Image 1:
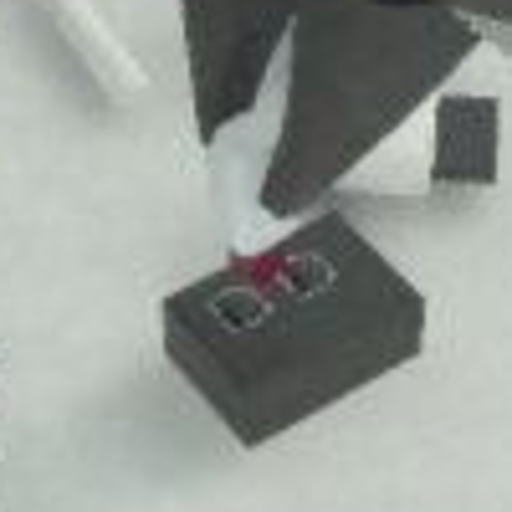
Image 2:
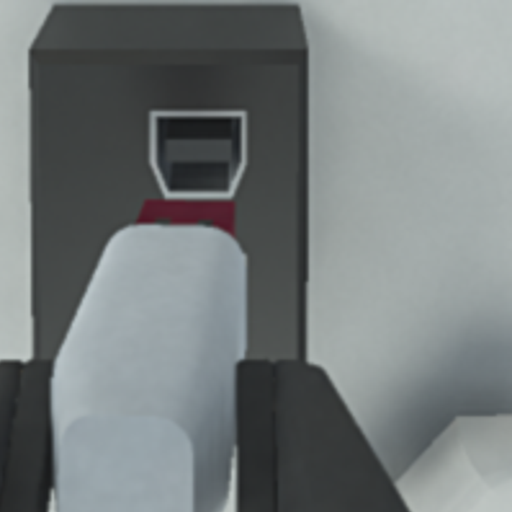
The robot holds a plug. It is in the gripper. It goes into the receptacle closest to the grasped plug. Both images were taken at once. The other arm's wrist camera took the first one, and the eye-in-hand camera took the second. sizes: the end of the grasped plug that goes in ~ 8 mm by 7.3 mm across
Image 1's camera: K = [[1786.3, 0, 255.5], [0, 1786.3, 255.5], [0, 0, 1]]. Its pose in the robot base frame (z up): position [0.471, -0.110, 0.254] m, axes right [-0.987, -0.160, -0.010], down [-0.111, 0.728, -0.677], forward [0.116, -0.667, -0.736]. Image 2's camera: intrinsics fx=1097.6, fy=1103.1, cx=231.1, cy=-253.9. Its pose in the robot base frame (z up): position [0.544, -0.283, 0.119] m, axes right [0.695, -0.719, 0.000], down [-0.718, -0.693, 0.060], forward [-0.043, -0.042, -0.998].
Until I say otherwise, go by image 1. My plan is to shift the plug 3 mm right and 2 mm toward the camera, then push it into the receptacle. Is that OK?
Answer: Not yet. That move goes the wrong way. Swing the plug's back end 3° right and 7° away from the camera, pivoting on its tip. Move the plug 3 mm left and 2 mm toward the camera. Then slide it straight in.
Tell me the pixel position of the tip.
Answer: (259,266)
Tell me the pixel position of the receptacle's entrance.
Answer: (240,308)
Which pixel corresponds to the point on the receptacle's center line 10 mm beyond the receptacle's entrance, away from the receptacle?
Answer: (239,270)
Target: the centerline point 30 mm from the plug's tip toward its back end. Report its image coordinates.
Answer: (247,156)
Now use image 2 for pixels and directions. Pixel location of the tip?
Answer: (190,241)
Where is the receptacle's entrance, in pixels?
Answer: (198,154)
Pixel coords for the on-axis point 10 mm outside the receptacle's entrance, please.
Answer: (195,203)
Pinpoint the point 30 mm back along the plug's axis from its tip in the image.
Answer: (139,436)
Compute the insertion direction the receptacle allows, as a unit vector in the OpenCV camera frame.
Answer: [0.00, -0.06, 1.00]
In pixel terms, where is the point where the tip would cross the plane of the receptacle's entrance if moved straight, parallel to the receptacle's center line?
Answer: (193,193)
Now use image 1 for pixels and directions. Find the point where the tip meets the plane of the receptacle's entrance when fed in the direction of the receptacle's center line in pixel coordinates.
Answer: (259,300)
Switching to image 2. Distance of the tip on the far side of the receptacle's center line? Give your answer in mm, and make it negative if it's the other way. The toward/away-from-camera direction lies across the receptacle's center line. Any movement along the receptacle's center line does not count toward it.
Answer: 4
